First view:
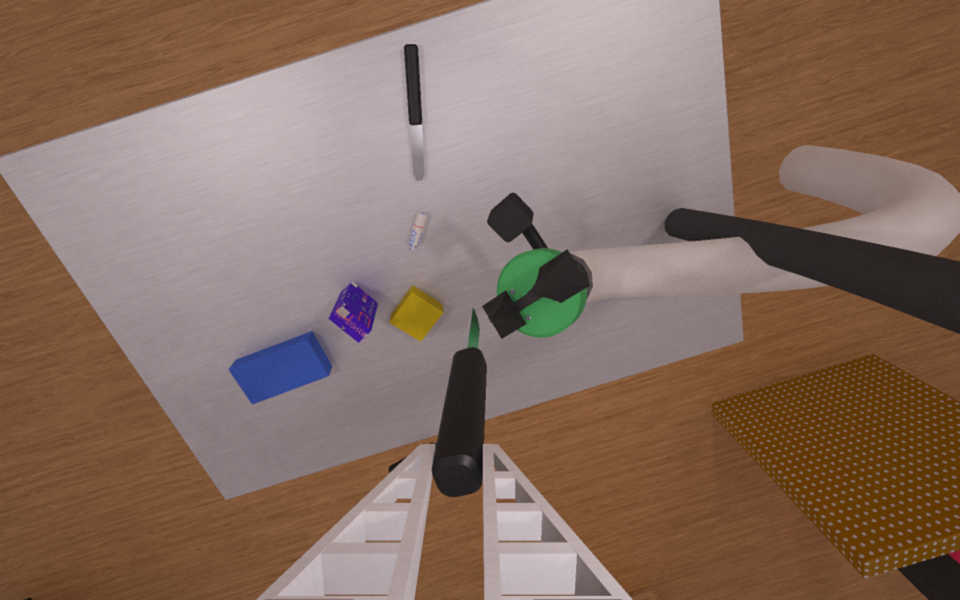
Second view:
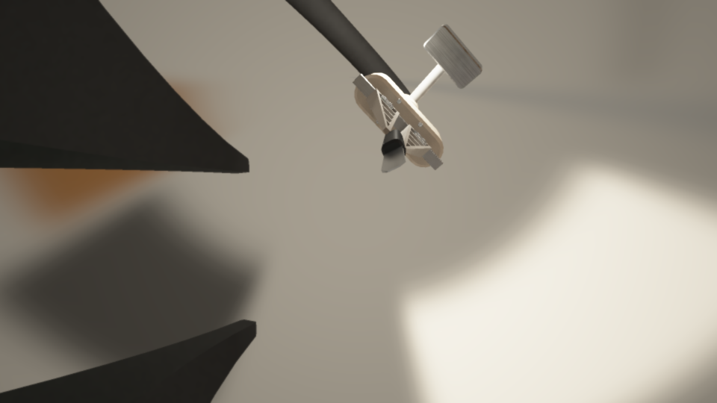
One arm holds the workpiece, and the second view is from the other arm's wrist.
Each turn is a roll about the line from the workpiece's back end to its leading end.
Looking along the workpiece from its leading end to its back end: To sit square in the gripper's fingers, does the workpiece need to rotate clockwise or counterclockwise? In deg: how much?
Counterclockwise, 18°
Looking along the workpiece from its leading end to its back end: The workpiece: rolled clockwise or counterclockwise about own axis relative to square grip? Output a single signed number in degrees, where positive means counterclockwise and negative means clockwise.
-18
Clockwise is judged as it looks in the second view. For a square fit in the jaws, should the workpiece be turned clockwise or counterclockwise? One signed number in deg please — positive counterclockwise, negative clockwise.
18
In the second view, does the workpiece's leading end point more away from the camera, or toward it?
Toward
